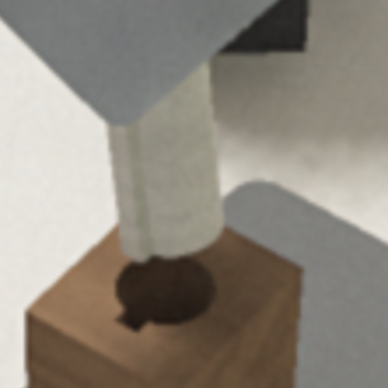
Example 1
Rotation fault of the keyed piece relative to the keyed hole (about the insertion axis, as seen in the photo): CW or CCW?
CW

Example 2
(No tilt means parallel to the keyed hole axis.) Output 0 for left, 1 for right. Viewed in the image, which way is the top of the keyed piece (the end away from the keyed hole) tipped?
0

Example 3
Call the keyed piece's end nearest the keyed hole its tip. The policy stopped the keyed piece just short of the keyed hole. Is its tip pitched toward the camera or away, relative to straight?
Its tip is pitched toward the camera.

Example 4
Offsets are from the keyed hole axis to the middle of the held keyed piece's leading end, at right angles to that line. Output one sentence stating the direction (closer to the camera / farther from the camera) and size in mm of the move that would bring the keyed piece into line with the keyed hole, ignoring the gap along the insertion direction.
Move it 2 mm closer to the camera.
